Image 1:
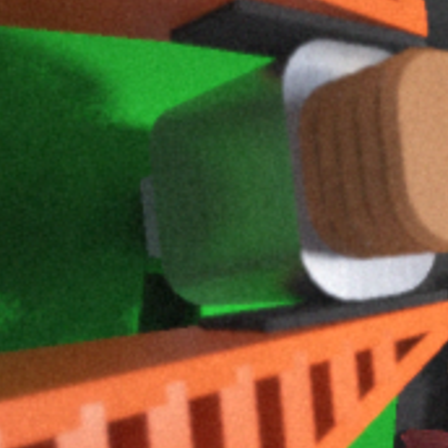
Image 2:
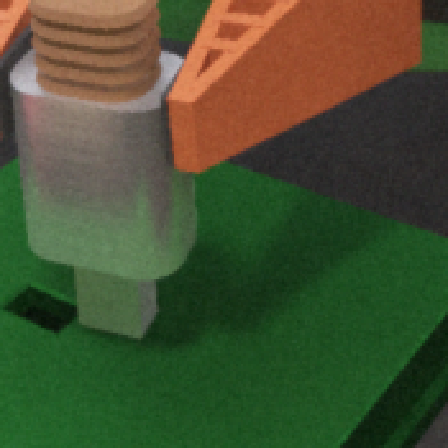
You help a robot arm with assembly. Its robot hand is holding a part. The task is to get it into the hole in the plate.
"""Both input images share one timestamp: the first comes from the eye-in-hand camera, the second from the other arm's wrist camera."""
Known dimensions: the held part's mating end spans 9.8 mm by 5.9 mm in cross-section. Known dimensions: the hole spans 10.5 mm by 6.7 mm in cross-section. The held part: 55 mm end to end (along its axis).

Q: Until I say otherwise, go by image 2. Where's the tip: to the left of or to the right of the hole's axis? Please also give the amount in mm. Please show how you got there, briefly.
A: Tip at (118, 319), hole at (43, 306)
Gap along the axis ≈ 1.3 mm
Pushed straight in, it lands at (119, 326)
Its miss has a component of 74.2 px to the right
Scale that way ≈ 6.79 px/mm
Offset = 74.2 / 6.79 = 10.9 mm
Answer: Right, 10.9 mm
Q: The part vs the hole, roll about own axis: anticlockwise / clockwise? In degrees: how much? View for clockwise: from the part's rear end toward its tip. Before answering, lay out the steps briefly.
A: Across its tip, its midline runs from (89, 312) to (148, 326)
Matched to the hole, that would run from (93, 308) to (144, 331)
So it's rolled about 13° anticlockwise
Answer: Anticlockwise, 13 degrees
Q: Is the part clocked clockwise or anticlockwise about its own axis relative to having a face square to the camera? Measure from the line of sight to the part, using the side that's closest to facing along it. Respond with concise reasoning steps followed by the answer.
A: Across its tip, its midline runs from (89, 312) to (148, 326)
Square to the camera, that would run from (86, 322) to (150, 316)
So it's rolled about 26° clockwise
Answer: Clockwise
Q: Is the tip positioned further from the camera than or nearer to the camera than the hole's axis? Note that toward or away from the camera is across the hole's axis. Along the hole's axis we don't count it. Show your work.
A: Image 2: tip at (118, 319), hole at (43, 306)
Image 1: tip at (167, 217), hole at (170, 314)
Let g be the gap along the axis, d the offset away from image 2's camera, and s the offset to the right in image 2
s ≈ 10.9 mm
In image 2 it looks -2.9 mm out along the axis: 0.79 g + 0.62 d - 0.02 s = -2.9
In image 1 it looks -0.7 mm out along the axis: 0.35 g - 0.77 d - 0.53 s = -0.7
Solving: g = 1.3 mm, d = -6.0 mm
Answer: Nearer
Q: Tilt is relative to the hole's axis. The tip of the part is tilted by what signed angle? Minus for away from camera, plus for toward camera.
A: -2°
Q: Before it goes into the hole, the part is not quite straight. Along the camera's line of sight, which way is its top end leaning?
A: Toward the camera
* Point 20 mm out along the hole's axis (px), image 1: (241, 314)
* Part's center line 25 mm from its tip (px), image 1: (268, 193)
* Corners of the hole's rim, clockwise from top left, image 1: (149, 271), (202, 277), (192, 357), (137, 354)
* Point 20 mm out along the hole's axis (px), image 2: (33, 194)
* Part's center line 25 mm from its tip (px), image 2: (107, 179)
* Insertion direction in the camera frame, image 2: [0.05, 0.89, 0.44]
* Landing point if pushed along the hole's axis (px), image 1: (163, 218)
